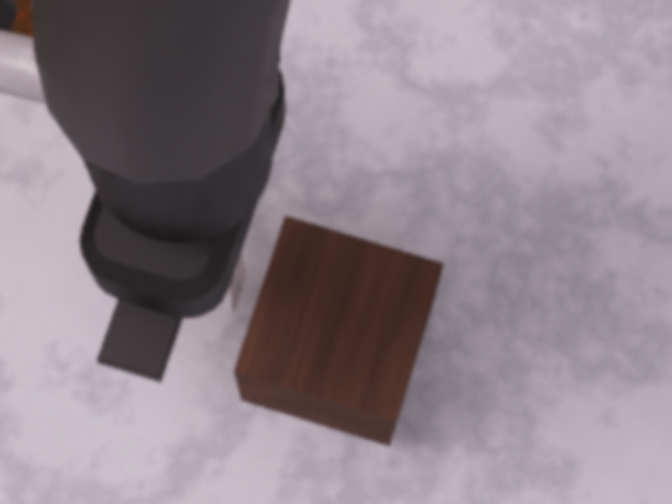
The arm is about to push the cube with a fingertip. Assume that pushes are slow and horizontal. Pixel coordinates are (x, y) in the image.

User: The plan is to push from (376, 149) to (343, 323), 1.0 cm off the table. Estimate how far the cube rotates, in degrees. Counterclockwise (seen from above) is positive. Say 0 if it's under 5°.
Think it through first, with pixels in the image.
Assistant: In the image, it goes mostly down.
The center of mass is at (338, 334). Projected to the push's height, it's at (338, 344).
The push's line passes through the center of mass.
Pushing down, through the center of mass, slides it with almost no turn.
Answer: 0
